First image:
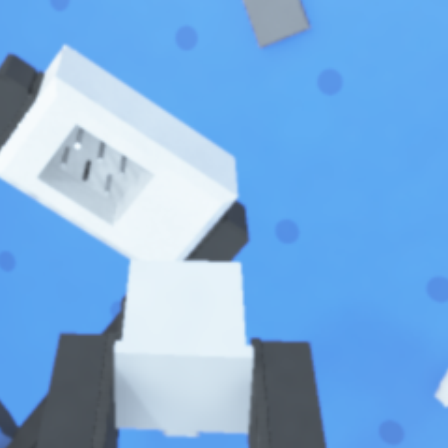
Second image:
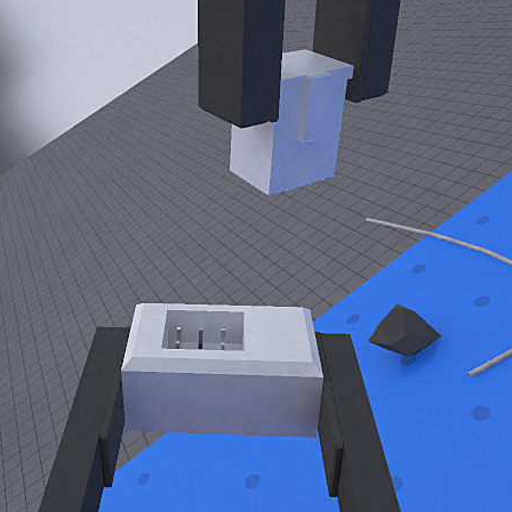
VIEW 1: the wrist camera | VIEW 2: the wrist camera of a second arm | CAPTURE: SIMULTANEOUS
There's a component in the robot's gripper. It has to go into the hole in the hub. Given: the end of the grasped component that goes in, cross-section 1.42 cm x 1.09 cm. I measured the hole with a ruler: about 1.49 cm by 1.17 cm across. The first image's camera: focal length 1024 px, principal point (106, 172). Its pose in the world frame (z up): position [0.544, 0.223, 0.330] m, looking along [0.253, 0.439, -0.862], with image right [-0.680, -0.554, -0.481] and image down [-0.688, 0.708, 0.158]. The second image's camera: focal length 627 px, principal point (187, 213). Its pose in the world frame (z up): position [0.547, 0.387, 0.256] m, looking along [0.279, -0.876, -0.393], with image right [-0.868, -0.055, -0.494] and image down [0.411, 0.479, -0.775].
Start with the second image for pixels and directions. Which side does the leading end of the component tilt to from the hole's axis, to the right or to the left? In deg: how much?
left, 1 degree
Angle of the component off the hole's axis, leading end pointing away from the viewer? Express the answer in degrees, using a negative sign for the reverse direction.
2
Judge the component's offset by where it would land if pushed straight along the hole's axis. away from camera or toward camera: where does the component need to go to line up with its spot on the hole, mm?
toward camera, 7 mm
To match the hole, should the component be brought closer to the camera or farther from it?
Closer
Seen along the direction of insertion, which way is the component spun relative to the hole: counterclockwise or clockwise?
It's spun counterclockwise.
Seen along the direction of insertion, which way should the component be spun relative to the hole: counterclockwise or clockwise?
It should be spun clockwise.
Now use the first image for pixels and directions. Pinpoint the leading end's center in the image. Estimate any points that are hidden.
(184, 294)
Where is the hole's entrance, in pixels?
(95, 176)
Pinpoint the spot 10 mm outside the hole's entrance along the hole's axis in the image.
(89, 207)
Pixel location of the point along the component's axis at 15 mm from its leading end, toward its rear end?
(183, 368)
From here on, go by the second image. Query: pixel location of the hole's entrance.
(204, 329)
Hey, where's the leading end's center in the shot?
(281, 174)
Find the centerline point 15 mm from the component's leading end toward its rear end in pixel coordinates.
(289, 90)
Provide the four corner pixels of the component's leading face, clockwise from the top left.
(229, 171), (292, 155), (334, 177), (268, 197)
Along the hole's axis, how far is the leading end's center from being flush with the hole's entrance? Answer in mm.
29 mm
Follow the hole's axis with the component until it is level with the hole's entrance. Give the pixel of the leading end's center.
(272, 311)
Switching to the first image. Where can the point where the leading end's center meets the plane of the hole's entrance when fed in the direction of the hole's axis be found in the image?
(185, 191)
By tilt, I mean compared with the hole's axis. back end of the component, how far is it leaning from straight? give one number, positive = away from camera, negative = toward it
+3°
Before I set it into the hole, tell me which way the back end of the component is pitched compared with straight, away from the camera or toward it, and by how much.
Away from the camera by 3°
